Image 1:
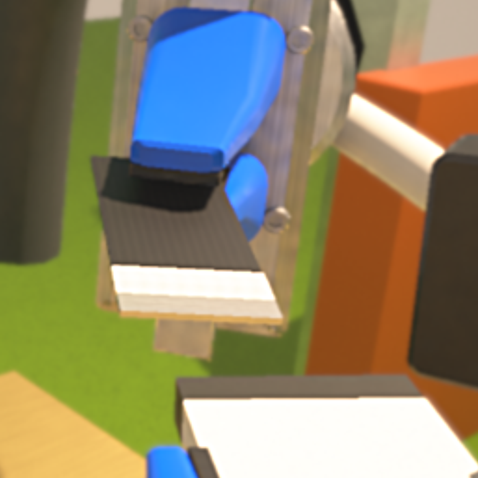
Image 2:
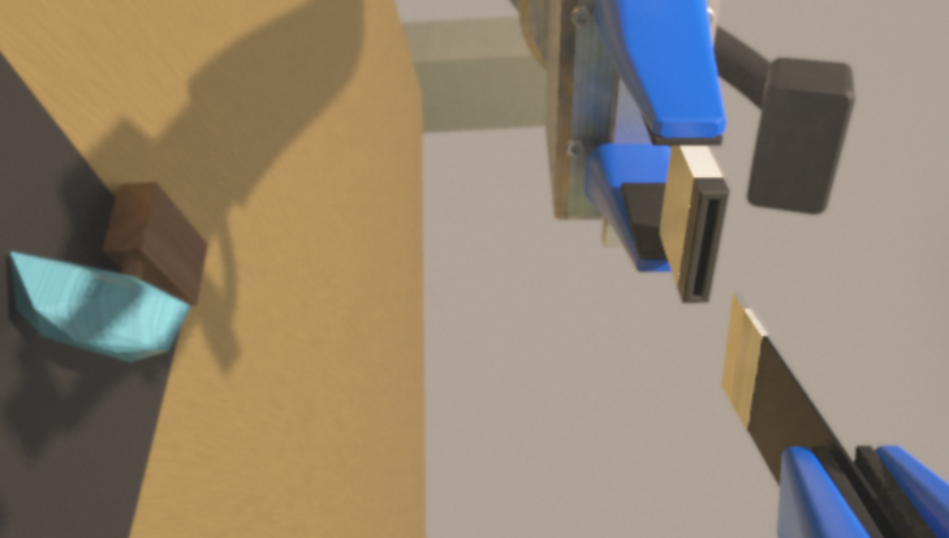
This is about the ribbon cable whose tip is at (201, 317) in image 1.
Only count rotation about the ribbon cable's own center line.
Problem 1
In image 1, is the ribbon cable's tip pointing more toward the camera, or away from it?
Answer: toward
